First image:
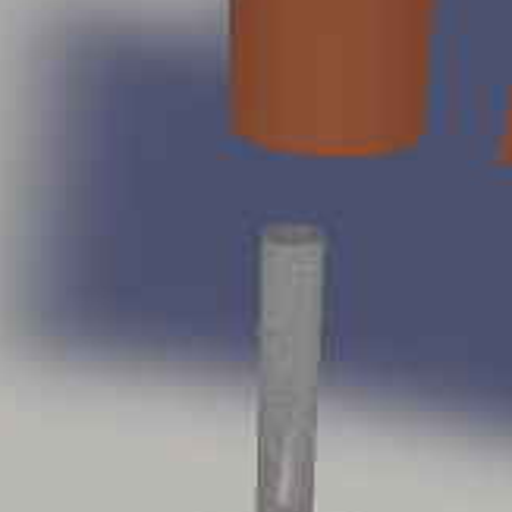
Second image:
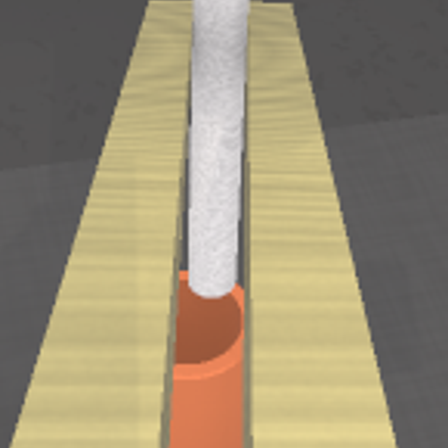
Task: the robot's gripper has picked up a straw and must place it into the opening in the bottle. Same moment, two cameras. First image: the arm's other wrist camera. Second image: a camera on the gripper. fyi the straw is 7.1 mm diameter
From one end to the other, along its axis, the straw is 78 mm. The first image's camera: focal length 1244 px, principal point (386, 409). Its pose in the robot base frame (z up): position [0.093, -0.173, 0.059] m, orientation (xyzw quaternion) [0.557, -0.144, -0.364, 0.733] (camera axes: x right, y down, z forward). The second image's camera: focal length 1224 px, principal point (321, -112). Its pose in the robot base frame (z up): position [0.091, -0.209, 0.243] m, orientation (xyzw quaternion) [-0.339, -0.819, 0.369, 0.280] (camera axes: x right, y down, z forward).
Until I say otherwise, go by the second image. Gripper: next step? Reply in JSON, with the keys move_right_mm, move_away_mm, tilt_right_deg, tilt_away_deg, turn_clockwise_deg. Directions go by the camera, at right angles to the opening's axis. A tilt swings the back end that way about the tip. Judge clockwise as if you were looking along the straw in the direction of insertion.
{"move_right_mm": -3.2, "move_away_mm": 2.3, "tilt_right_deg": 0, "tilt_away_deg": 0, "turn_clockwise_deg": 0}
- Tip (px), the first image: (293, 234)
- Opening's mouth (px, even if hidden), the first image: (325, 131)
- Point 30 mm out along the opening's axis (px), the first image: (315, 374)
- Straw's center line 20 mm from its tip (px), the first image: (288, 392)
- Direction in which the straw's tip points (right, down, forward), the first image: [0.07, -0.88, -0.46]
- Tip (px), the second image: (211, 279)
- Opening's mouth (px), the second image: (189, 320)
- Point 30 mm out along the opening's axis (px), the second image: (193, 172)
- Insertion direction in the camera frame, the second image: [-0.07, 0.87, 0.49]
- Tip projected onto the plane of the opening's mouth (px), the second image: (210, 332)
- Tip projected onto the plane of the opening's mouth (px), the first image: (296, 135)
